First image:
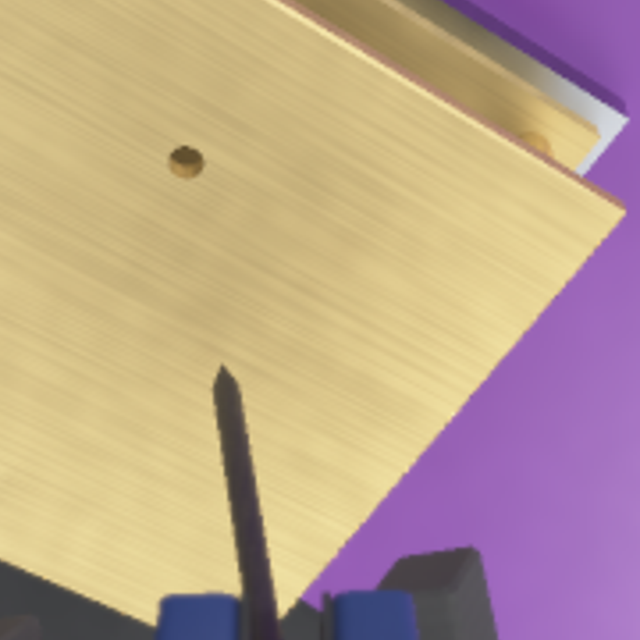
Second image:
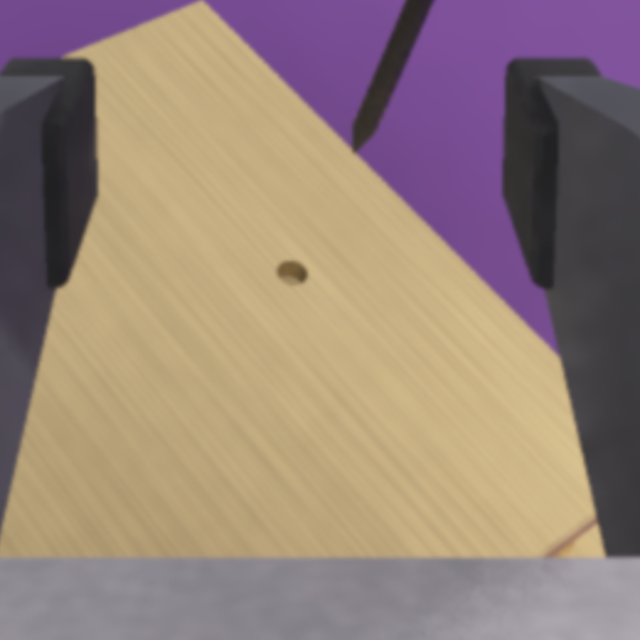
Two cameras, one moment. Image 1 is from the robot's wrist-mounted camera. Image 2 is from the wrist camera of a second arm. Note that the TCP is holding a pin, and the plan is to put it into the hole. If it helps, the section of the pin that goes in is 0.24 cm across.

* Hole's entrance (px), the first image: (186, 162)
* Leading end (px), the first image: (222, 366)
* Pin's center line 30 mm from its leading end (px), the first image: (258, 593)
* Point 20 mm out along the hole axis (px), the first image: (177, 270)
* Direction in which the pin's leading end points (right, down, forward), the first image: [-0.11, -0.63, 0.77]
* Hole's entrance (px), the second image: (292, 272)
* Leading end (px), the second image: (353, 152)
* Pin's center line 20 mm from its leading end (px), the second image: (417, 4)
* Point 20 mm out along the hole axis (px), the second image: (322, 148)
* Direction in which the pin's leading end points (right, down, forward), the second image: [-0.26, 0.72, 0.65]
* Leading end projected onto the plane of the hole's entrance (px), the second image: (309, 322)
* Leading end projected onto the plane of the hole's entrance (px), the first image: (227, 213)
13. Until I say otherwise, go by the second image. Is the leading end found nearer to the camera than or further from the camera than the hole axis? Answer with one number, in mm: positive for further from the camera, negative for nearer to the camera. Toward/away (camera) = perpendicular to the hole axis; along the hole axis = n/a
-6.0
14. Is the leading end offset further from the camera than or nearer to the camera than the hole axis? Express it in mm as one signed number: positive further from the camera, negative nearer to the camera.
-6.0
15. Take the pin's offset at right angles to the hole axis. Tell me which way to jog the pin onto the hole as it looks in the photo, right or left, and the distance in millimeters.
Left, 3.1 millimeters
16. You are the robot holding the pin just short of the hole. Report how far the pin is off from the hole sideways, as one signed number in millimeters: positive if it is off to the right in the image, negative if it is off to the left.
+3.1 mm
